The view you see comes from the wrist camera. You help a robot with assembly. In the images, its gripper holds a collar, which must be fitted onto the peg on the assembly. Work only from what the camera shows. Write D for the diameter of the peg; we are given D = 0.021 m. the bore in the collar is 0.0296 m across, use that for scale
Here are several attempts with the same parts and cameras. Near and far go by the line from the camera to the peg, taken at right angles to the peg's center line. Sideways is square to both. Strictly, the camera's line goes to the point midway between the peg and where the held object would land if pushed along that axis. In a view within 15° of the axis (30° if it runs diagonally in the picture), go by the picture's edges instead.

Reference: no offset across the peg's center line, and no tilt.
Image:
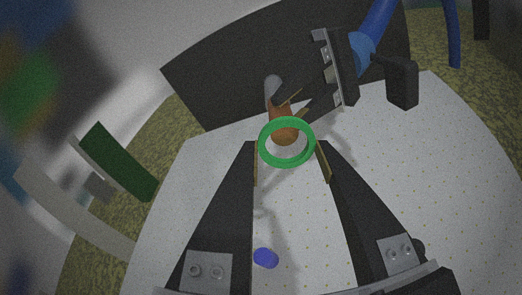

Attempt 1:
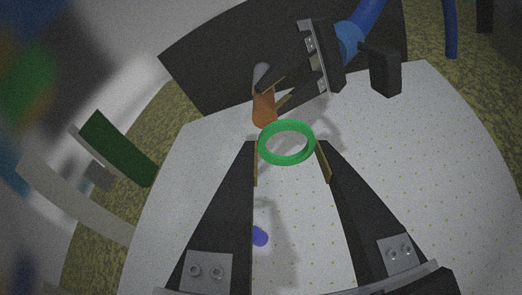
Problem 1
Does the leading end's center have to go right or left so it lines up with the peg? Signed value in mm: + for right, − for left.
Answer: -14.0
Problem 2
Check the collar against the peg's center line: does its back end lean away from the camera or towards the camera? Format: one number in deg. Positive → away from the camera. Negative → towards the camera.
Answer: 5
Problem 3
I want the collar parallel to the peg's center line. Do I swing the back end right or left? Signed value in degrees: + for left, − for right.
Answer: -1
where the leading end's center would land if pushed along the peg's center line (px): (282, 118)

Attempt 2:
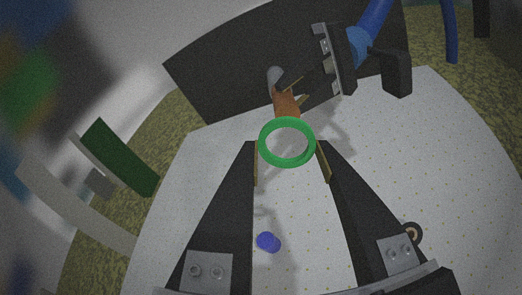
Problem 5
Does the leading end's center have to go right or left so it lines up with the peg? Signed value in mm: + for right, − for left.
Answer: 5.4
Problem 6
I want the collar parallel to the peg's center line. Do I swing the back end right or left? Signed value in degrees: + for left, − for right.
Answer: -7
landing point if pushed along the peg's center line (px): (282, 121)

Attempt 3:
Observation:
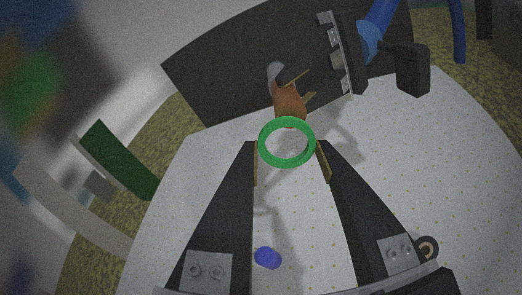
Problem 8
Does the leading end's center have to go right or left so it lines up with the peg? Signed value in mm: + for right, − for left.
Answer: 7.3
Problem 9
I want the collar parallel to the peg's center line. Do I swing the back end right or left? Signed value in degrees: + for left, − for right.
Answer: -2
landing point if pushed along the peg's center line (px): (286, 140)

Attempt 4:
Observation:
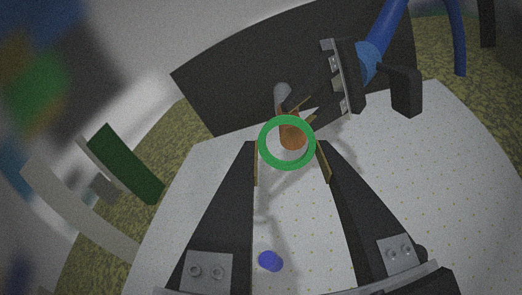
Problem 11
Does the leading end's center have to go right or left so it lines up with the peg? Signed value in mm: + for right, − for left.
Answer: 5.0
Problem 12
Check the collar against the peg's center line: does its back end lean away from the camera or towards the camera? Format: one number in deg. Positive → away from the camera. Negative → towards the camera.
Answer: -9
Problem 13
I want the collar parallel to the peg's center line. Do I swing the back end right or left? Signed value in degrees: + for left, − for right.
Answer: -7
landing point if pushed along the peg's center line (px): (285, 132)

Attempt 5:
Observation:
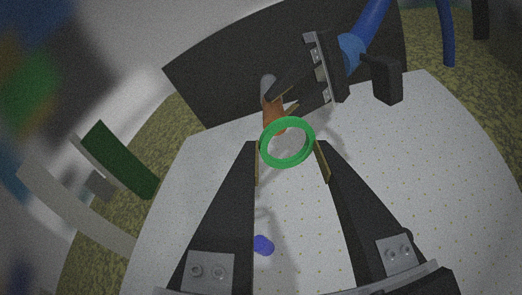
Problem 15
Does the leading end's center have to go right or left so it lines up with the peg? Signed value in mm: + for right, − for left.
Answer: -6.0
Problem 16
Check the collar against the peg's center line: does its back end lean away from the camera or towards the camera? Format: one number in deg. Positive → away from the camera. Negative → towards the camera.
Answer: 3
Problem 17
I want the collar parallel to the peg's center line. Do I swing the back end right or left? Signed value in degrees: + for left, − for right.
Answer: 12
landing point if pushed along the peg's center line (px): (281, 120)

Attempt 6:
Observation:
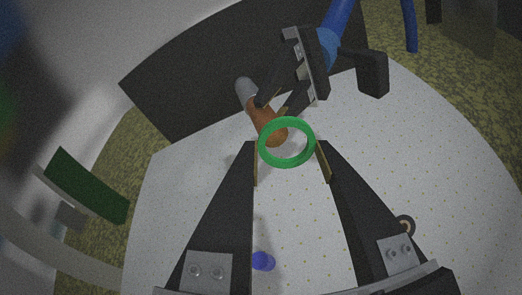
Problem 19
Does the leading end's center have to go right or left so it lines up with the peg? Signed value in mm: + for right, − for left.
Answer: -4.6
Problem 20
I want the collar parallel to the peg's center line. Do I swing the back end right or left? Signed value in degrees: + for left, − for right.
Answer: -12
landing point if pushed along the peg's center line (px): (281, 134)

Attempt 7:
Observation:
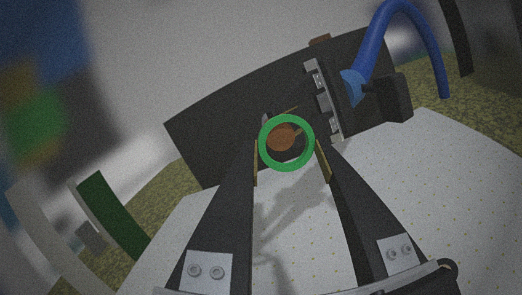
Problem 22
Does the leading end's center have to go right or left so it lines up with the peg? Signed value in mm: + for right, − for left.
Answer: -3.7
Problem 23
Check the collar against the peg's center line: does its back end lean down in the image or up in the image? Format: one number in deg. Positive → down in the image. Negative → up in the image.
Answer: 0
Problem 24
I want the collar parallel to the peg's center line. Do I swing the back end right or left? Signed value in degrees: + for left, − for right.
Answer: 6
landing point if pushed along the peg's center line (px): (285, 141)
